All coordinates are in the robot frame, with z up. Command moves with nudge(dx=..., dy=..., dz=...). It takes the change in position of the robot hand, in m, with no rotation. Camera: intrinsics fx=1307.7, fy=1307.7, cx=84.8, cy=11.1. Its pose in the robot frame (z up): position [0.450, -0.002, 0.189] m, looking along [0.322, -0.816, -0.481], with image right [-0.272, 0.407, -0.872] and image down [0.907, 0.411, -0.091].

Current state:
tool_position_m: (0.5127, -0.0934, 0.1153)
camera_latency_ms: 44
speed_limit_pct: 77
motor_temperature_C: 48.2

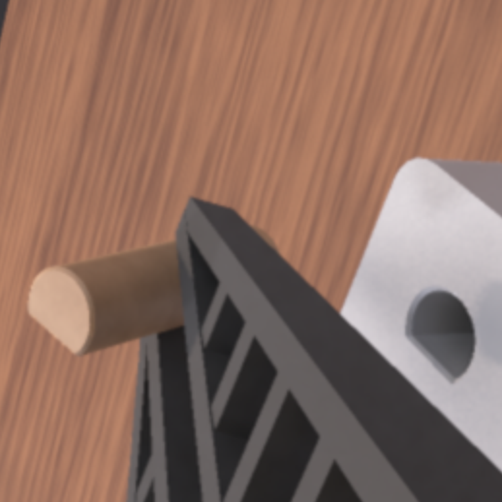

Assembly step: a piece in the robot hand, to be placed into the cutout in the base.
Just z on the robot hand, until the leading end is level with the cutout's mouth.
nudge(dx=0.0000, dy=0.0000, dz=-0.0111)
